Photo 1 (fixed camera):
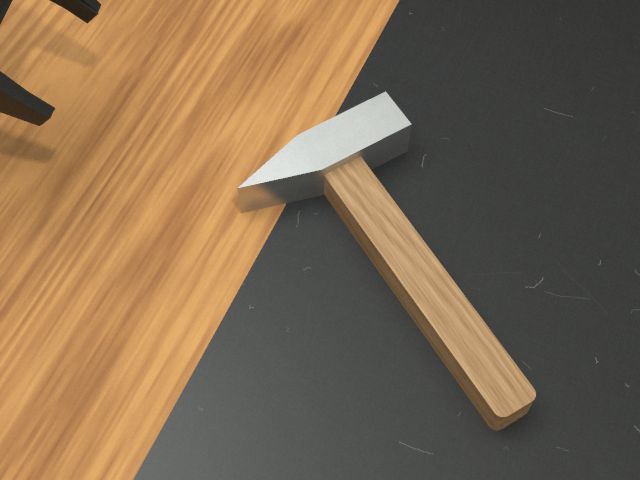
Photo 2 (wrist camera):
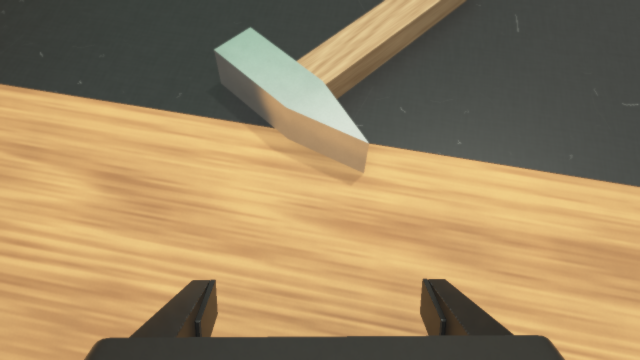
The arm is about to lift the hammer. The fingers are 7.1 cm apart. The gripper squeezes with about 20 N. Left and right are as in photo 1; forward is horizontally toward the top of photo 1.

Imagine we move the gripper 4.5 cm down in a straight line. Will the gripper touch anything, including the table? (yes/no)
no
